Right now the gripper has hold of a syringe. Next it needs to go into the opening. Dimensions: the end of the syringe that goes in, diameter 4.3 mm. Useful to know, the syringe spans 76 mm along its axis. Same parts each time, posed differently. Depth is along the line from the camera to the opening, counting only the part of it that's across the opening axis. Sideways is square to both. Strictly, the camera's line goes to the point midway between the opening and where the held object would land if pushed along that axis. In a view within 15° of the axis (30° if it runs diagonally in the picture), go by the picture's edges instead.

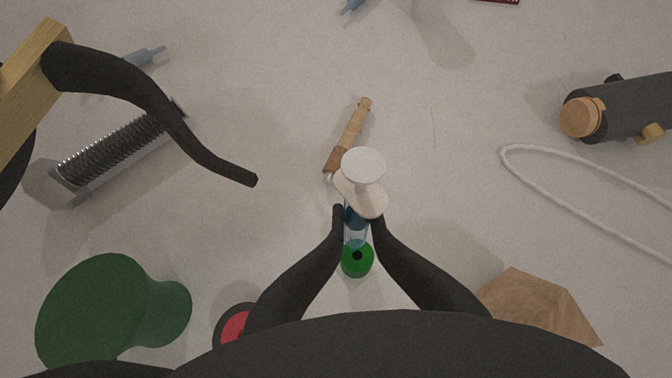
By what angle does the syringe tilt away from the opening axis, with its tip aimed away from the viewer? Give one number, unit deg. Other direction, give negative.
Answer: -2
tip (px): [353, 248]
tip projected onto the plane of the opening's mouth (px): [352, 251]
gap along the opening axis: 5.6 mm

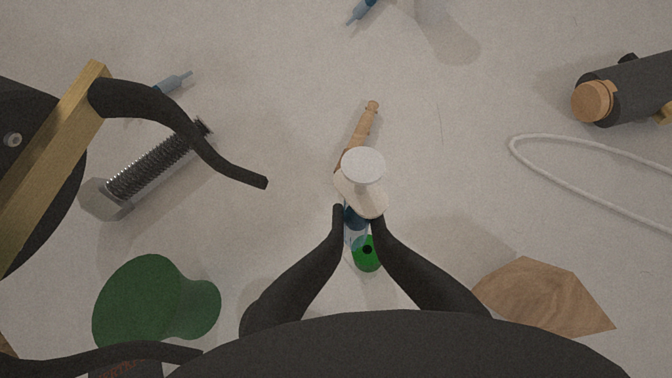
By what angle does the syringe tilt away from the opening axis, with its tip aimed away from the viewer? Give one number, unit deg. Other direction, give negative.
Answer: 0
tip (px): [353, 248]
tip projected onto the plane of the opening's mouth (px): [355, 255]
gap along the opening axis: 13.3 mm

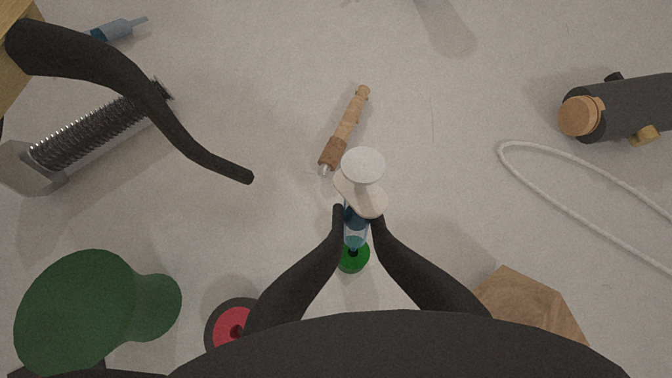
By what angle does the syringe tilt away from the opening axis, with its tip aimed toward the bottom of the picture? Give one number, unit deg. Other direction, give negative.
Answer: 6
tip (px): [353, 248]
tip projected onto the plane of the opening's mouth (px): [352, 249]
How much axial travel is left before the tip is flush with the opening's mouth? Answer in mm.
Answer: Can't tell exactly when looking along the axis: about 0 to 12 mm. A look from the side would help.

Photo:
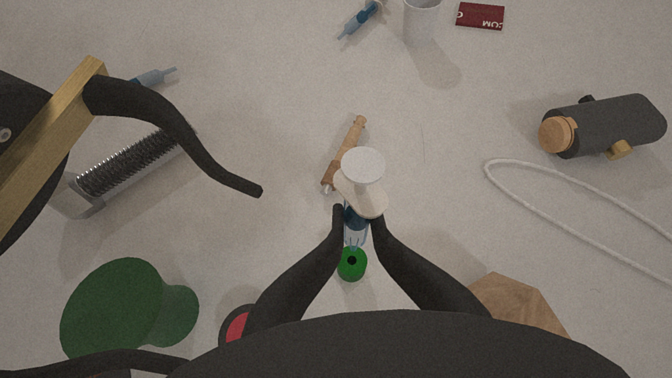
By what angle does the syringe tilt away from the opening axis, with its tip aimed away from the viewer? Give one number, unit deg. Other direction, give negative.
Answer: 0
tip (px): [353, 248]
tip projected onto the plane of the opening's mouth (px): [351, 260]
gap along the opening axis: 21.3 mm

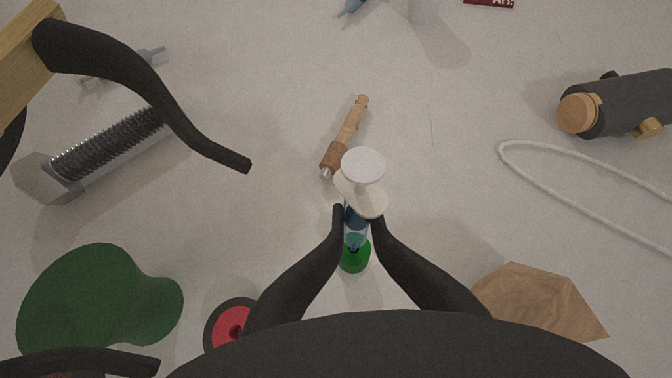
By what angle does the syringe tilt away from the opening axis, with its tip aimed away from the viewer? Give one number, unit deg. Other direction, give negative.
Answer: 0
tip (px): [353, 248]
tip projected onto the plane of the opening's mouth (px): [353, 248]
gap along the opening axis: 0.2 mm

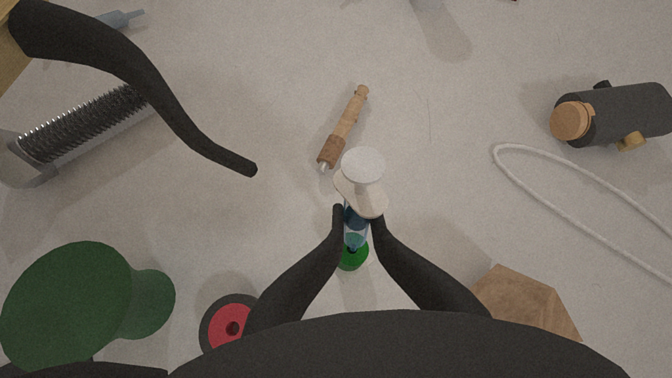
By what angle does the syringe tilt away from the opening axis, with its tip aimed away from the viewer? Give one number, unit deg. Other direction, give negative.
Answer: -2
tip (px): [353, 248]
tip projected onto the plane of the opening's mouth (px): [352, 249]
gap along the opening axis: 2.1 mm
